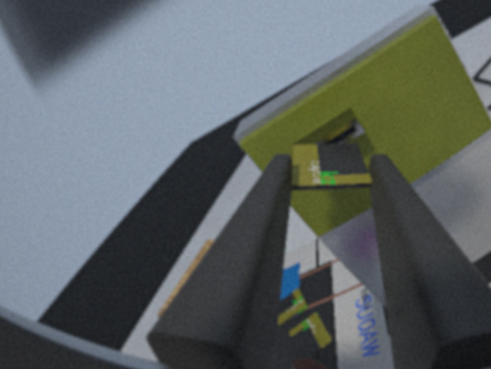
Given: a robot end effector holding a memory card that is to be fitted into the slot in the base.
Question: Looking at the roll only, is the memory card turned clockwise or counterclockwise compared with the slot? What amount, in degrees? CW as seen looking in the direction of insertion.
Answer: clockwise, 33°
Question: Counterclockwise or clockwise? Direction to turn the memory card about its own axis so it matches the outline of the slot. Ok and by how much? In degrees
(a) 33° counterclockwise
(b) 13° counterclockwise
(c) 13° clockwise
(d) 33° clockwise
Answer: a
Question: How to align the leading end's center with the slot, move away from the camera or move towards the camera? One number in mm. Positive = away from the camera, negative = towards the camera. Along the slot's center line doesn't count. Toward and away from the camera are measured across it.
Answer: 0.7
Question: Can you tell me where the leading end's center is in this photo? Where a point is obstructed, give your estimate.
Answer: [325, 146]
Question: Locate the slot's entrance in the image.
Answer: [328, 144]
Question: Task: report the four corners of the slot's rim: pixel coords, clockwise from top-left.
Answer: [300, 158], [353, 125], [357, 130], [304, 163]
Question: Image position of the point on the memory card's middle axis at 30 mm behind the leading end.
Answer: [331, 183]
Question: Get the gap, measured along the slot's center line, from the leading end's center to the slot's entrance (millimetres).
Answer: 2.7 mm
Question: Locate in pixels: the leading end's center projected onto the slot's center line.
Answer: [329, 147]
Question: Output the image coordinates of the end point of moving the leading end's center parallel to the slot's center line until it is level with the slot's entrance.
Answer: [325, 143]
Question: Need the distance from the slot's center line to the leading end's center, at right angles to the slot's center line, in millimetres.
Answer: 1.4 mm
